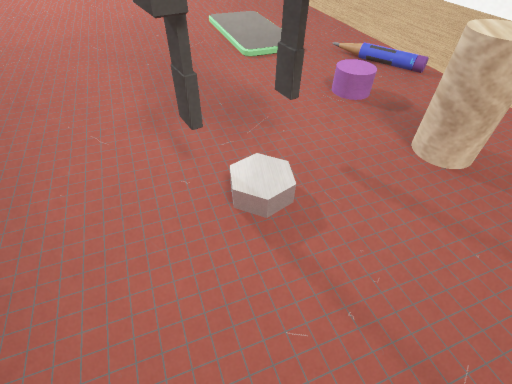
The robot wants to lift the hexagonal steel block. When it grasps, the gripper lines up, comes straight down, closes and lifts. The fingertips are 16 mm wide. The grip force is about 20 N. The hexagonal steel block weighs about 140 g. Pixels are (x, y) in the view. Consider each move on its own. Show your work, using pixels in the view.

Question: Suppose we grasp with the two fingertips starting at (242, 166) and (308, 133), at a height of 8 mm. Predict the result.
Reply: Way in: a finger hits the hexagonal steel block at (241, 170).
Answer: A finger hits the hexagonal steel block on the way in.

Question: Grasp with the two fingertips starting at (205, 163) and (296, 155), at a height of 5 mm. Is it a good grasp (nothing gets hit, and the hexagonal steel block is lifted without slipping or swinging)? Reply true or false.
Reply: Way in: clear.
The fingers overlap it by 11 mm from their tips.
They only catch its edge, so the first finger pushes it aside.
Answer: false

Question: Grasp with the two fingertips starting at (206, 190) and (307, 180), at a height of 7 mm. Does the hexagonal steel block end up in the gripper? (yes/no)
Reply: Way in: clear.
The fingers overlap it by 8 mm from their tips.
Width at the pads: 36 mm
Once gripped, the pads press on it head-on.
Weight: about 140 g
Center of mass: (261, 183), 0 mm horizontally from the middle of where it's gripped
The pads can hold that.
Answer: yes
